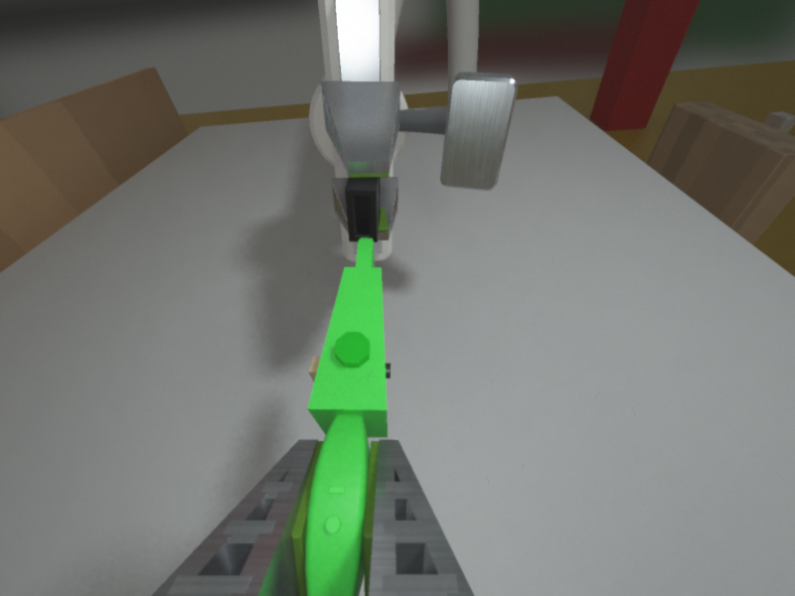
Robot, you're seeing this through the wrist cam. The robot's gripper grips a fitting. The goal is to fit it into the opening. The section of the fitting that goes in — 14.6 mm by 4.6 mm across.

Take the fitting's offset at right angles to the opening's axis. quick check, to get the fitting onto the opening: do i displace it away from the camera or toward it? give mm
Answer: toward the camera, 2.2 mm
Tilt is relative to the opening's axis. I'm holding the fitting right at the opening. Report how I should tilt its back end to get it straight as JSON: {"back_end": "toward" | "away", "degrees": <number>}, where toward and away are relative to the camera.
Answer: {"back_end": "toward", "degrees": 14}
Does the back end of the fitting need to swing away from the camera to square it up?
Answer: No
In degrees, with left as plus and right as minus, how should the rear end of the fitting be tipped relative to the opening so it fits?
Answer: +3°
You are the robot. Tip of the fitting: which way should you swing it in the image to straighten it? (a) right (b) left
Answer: a
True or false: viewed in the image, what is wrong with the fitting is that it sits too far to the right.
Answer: True
